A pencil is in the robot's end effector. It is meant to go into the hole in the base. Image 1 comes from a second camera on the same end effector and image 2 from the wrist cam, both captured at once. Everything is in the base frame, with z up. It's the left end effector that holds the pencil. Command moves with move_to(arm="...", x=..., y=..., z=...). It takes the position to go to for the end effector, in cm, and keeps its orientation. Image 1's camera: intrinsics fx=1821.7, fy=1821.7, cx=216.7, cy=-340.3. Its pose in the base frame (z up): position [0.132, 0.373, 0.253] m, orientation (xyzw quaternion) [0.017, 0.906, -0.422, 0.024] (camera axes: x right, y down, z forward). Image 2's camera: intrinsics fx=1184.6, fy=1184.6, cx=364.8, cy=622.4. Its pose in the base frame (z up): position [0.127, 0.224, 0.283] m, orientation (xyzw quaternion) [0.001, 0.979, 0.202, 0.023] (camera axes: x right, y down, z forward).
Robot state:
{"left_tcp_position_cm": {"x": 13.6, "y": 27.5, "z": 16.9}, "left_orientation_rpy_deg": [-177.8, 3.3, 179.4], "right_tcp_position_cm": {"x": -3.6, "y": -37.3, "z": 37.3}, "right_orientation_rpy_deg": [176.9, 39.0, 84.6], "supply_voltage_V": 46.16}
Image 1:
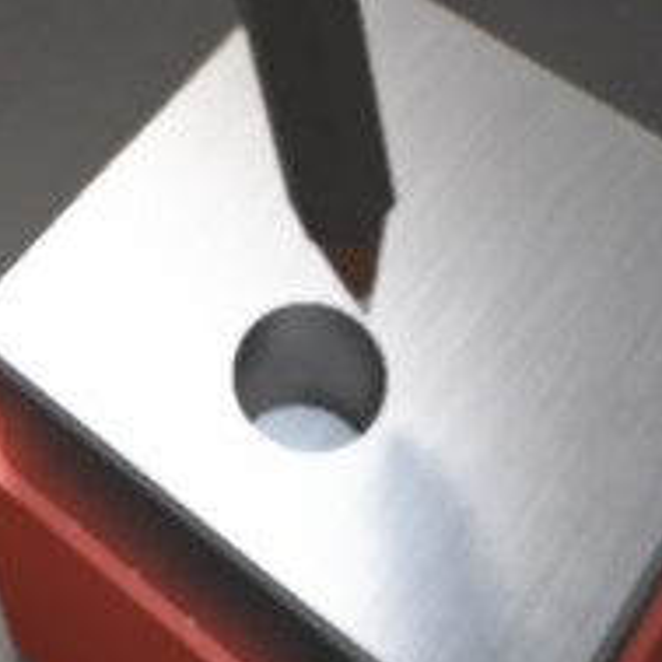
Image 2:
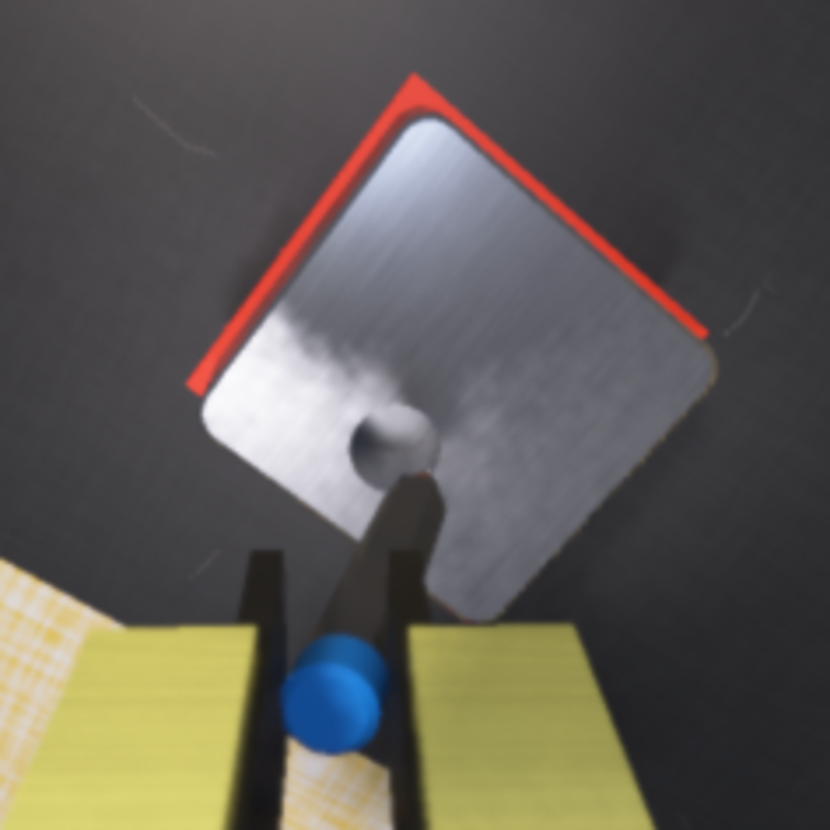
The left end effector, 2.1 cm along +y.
move_to(arm="left", x=13.6, y=29.6, z=16.9)
